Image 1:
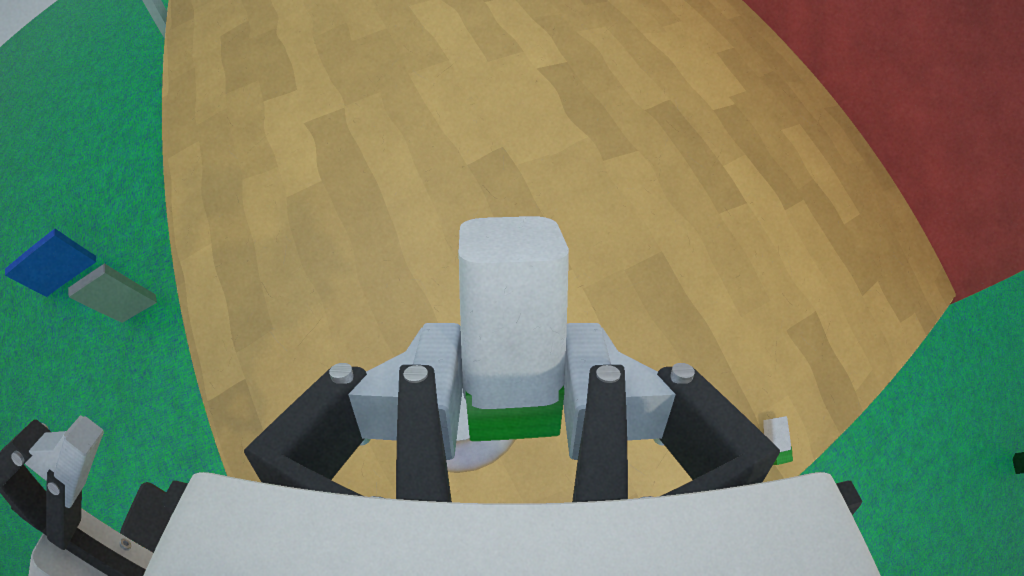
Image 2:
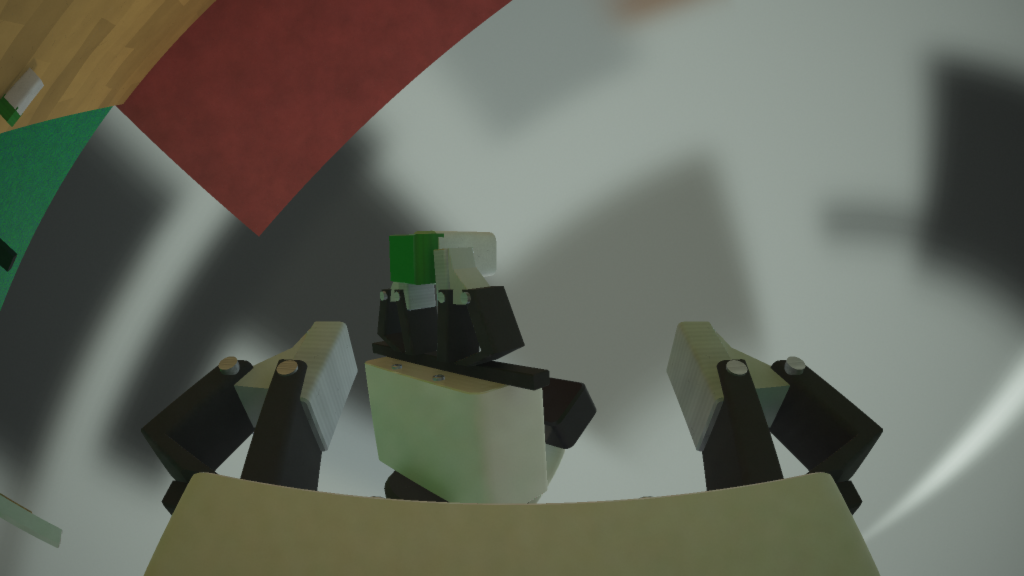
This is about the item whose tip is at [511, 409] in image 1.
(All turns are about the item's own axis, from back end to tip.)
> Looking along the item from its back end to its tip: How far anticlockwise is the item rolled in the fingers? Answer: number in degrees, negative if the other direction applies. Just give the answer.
5
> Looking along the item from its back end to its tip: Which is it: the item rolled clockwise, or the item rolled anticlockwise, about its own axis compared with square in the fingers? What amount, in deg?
Anticlockwise, 5°
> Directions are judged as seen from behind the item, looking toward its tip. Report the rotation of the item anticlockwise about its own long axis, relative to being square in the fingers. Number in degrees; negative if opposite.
5
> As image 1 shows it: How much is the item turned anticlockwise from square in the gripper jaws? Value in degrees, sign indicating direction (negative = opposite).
5
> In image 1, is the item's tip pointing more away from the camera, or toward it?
Away
